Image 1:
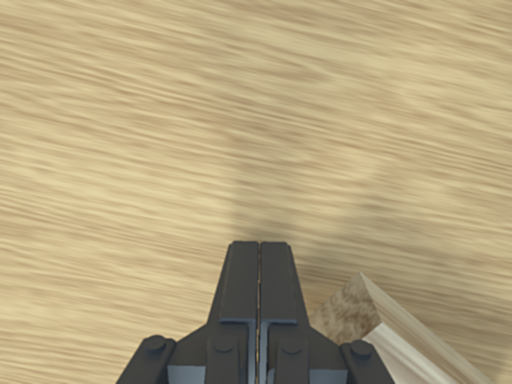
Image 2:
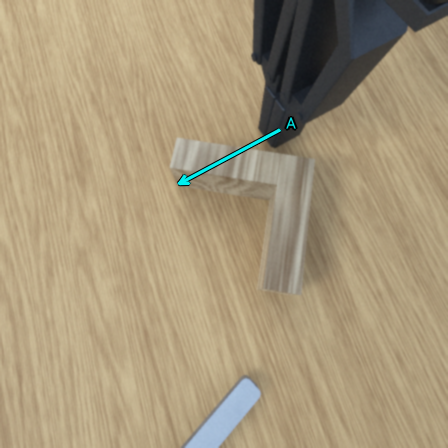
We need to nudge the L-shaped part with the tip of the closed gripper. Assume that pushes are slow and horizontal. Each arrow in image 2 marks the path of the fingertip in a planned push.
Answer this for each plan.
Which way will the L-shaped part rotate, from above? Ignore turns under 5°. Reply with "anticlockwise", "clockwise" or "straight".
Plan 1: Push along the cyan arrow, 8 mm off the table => anticlockwise
